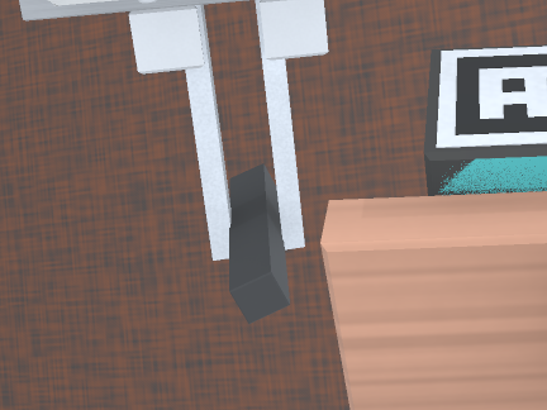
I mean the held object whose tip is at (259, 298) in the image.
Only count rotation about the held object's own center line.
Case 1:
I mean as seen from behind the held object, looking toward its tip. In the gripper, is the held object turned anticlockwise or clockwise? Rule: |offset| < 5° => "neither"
clockwise
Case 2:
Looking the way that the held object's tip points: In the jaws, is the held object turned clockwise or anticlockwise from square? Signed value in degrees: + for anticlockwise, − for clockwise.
-19
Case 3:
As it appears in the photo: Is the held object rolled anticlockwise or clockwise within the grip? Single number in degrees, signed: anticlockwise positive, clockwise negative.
19
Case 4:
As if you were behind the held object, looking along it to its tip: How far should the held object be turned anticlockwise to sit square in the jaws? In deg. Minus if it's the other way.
19
